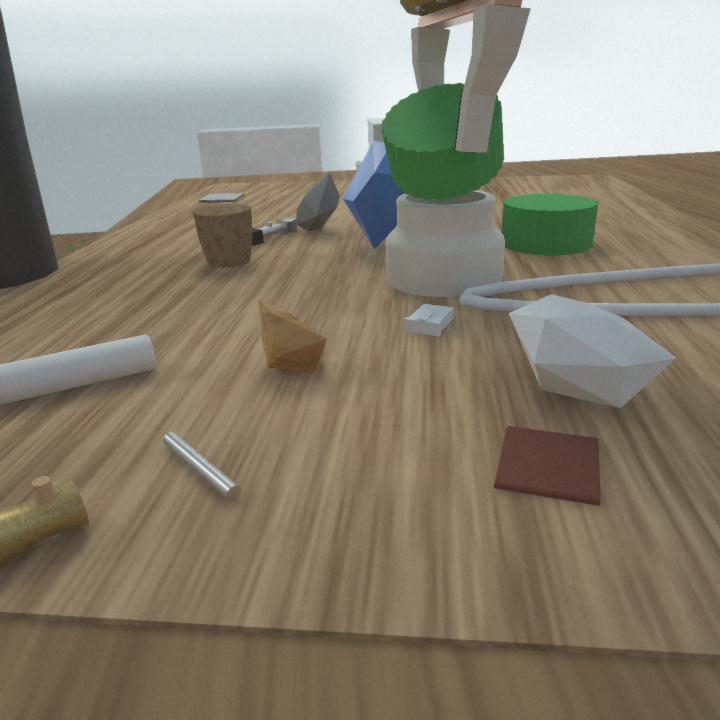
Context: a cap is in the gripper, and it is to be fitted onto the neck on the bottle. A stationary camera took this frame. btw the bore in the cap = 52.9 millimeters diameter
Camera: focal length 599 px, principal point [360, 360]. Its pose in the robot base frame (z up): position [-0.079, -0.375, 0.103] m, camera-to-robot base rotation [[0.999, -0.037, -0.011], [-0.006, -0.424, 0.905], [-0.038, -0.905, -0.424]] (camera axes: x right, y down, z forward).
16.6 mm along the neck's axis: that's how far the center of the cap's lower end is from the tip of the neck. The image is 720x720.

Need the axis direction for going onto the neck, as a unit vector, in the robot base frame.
[0.00, 0.00, -1.00]

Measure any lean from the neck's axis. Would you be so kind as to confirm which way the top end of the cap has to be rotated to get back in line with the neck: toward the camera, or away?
Away

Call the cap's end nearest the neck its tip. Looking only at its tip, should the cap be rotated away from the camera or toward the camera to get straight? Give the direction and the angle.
Toward the camera, 28°
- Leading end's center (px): [446, 163]

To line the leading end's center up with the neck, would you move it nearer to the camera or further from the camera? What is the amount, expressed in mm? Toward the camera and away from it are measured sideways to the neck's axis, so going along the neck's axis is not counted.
Unclear from this view: probably between 6.0 mm nearer and 7.0 mm further. A closer look or another angle would help.
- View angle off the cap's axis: 56 degrees

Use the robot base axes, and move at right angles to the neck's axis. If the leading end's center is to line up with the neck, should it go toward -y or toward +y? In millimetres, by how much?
Can't tell exactly from this view: probably between 7.0 mm -y and 3.0 mm +y. I'd look again from closer, or from another side.

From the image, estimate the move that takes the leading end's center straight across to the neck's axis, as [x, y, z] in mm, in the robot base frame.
[-0.2, 0.0, 0.0]

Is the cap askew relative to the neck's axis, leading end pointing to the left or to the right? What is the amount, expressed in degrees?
Right, 8 degrees

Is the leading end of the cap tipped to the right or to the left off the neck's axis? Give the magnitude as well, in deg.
Right, 8 degrees
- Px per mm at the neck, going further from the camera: 0.3
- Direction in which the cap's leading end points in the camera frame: [0.22, 0.60, 0.77]
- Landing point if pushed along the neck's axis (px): [445, 196]
